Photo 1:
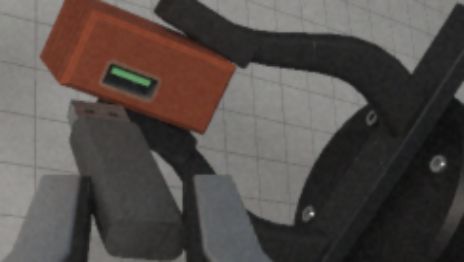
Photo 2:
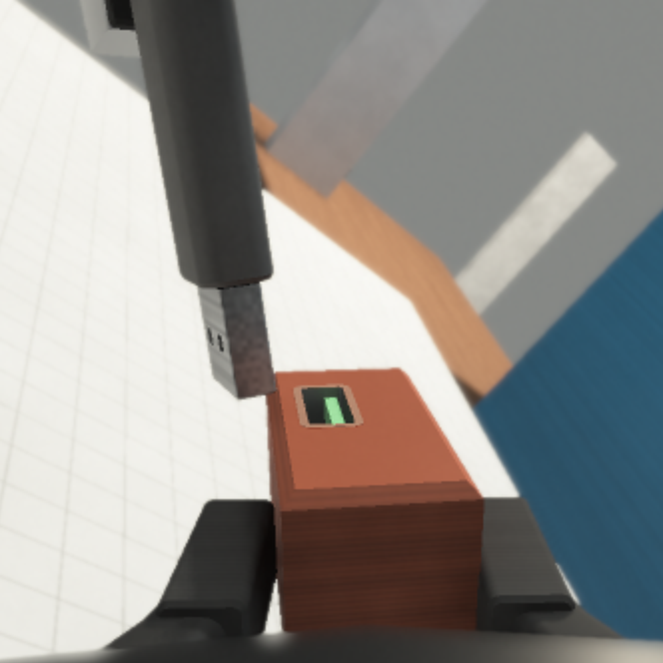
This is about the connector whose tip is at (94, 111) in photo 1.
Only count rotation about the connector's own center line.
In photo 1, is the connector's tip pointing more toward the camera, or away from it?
away
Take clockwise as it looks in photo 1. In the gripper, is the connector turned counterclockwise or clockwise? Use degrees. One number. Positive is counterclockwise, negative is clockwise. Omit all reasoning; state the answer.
-13
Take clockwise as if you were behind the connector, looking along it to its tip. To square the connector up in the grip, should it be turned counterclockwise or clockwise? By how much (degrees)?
13° counterclockwise
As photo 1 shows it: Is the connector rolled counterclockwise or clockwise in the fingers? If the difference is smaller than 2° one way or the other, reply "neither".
clockwise
